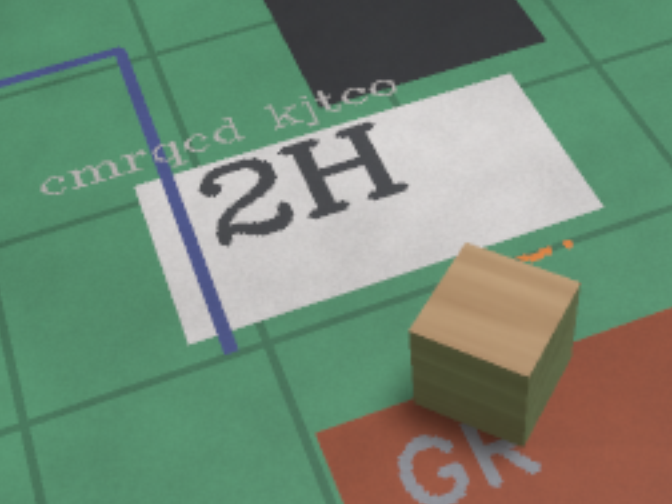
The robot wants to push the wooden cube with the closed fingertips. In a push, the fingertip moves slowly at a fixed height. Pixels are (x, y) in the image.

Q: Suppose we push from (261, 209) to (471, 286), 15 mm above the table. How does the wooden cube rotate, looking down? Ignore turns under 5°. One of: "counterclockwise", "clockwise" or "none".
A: clockwise
